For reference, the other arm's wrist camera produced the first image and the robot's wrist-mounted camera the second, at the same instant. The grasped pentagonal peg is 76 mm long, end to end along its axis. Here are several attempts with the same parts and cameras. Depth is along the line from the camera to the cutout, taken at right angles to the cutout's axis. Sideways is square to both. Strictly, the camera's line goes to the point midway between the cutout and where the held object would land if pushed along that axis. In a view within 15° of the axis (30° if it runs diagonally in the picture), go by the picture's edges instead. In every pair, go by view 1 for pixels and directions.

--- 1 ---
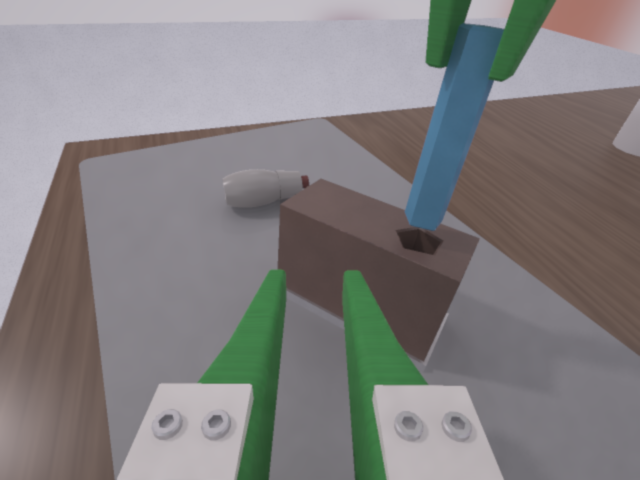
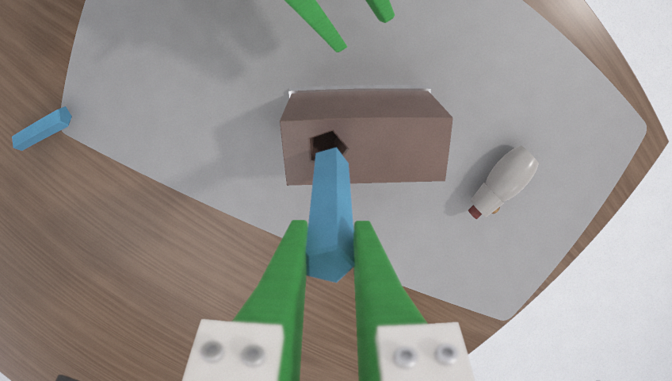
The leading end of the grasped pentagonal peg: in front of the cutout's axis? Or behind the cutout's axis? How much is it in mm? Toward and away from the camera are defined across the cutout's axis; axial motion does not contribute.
3.8 mm behind
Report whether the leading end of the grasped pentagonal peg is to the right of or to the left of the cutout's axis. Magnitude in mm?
1.3 mm left
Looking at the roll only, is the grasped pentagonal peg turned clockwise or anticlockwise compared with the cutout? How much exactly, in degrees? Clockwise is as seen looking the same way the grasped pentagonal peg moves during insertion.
3° clockwise
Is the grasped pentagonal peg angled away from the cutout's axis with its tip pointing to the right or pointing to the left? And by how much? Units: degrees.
0°
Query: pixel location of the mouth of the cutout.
(419, 239)
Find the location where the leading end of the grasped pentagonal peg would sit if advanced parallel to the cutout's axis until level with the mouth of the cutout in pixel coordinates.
(417, 234)

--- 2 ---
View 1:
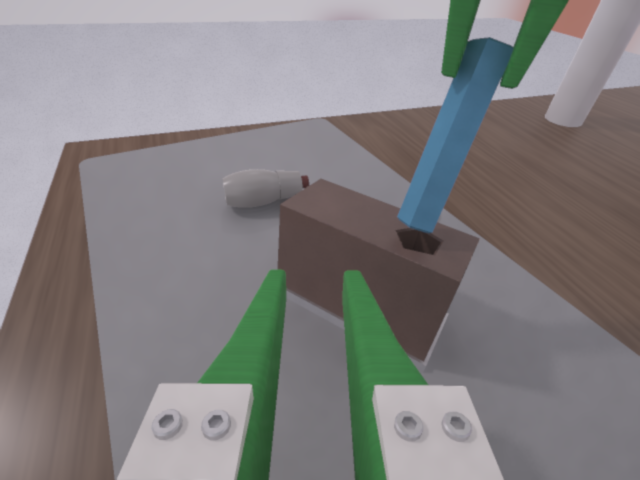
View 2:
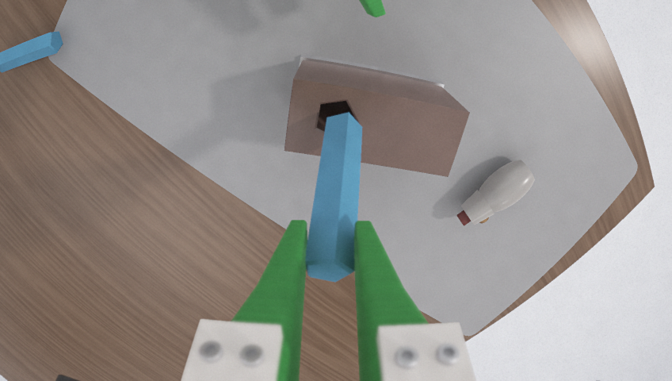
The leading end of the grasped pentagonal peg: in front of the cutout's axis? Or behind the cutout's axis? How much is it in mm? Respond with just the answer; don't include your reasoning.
0.8 mm behind
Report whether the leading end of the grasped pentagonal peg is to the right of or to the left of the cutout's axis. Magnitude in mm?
3.5 mm left
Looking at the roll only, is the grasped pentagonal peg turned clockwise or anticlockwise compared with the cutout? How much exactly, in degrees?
11° anticlockwise
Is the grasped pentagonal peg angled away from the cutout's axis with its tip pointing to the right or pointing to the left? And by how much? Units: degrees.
5° left
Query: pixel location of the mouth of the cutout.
(419, 239)
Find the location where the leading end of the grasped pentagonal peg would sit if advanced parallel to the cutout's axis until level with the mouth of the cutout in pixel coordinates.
(412, 236)

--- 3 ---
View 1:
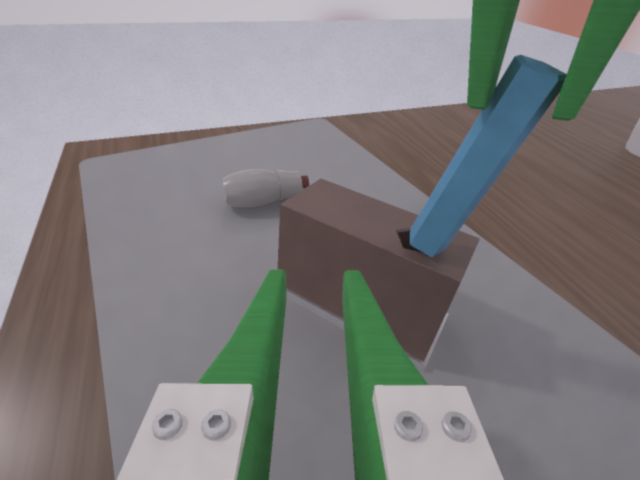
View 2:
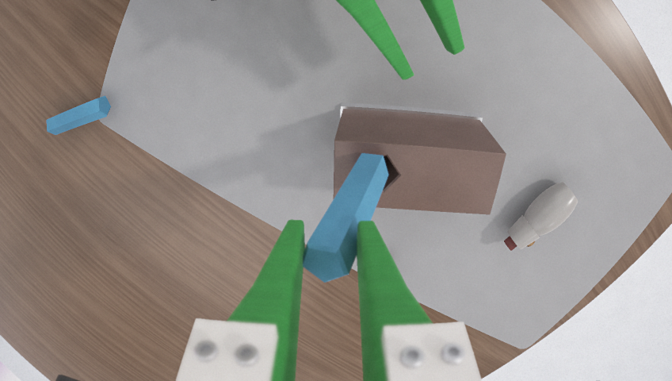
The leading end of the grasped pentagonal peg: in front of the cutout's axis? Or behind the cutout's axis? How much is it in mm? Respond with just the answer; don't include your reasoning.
5.3 mm in front
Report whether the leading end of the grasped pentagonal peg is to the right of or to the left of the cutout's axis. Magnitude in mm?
2.8 mm right
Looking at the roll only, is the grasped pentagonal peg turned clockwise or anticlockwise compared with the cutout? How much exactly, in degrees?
16° clockwise
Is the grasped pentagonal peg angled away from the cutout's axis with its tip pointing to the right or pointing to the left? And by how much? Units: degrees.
11° left
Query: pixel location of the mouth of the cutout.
(419, 239)
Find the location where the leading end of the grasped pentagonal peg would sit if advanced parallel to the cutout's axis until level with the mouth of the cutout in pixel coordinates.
(423, 247)

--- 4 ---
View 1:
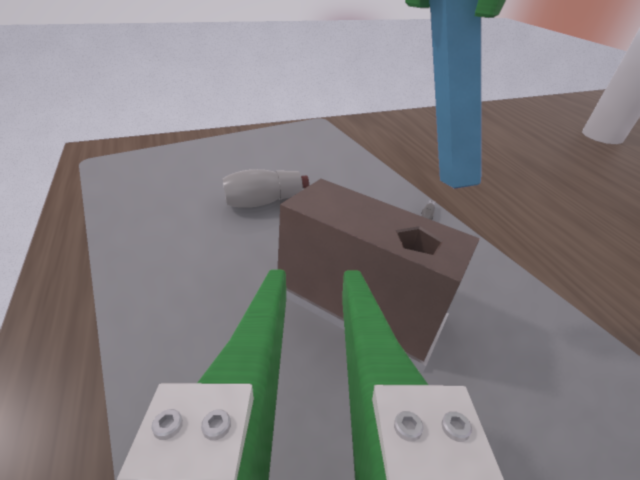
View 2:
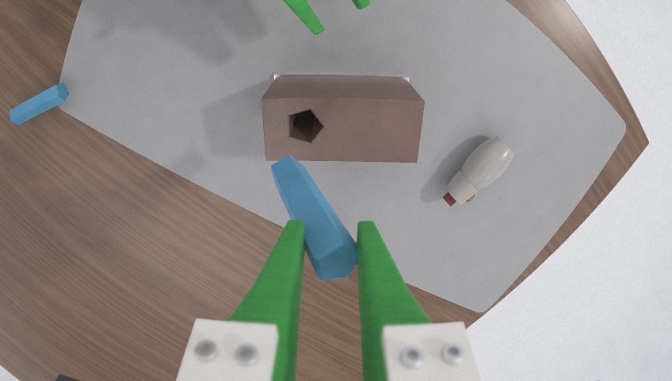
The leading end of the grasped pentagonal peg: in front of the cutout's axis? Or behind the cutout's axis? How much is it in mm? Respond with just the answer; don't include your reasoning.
11.9 mm behind
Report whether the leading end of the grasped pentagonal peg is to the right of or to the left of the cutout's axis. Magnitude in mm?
8.8 mm right
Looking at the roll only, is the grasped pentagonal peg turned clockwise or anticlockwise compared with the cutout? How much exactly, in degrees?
9° anticlockwise
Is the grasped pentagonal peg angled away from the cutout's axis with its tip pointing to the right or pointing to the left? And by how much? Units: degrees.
20° right
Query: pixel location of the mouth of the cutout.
(419, 239)
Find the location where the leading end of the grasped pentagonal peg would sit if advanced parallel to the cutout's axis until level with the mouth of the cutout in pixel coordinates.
(442, 233)
